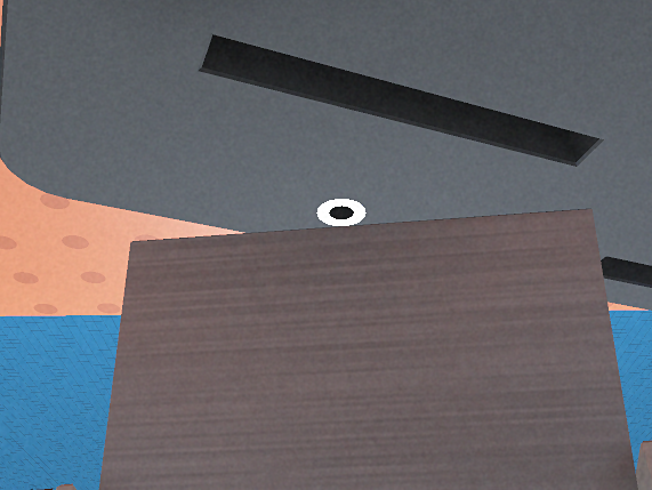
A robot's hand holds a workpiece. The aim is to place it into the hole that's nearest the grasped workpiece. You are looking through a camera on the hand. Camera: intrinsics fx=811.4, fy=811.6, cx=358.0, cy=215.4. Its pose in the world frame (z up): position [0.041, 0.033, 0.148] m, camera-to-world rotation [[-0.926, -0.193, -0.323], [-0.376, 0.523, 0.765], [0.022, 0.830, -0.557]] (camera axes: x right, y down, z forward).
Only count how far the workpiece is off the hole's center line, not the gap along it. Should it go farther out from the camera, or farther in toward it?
Farther out from the camera, 1.6 mm.
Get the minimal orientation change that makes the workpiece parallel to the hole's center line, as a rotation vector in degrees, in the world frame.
[6, 2, 0]
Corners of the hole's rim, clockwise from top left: (212, 36), (600, 140), (576, 164), (201, 69)
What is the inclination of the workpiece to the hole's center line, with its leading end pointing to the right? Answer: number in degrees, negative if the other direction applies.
1
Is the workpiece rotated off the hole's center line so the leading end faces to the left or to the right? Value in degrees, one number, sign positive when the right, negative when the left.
1
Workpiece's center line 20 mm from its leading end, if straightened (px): (359, 370)
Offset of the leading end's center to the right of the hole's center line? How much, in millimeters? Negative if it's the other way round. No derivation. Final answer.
-9.1
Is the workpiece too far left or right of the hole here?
left
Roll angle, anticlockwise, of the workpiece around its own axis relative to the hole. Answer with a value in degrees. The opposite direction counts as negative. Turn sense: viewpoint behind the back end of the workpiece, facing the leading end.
30
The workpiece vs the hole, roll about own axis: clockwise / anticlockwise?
Anticlockwise
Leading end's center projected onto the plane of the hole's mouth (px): (353, 103)
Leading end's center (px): (356, 232)
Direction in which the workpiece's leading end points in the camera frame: [-0.01, -0.89, 0.46]
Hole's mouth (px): (413, 107)
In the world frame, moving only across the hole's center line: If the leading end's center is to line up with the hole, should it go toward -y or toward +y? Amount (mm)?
2.5 mm -y
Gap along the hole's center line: 23.1 mm
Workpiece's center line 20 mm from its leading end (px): (358, 377)
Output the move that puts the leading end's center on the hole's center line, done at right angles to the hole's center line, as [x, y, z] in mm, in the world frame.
[-8.9, -2.5, 0.0]
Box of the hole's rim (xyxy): [201, 36, 600, 164]
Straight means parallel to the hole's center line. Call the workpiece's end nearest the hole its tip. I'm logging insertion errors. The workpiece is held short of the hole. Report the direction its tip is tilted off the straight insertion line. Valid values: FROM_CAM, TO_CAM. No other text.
TO_CAM
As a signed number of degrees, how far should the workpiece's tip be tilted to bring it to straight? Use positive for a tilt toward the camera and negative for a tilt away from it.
-7°
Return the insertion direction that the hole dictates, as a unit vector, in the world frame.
[0.00, 0.00, -1.00]
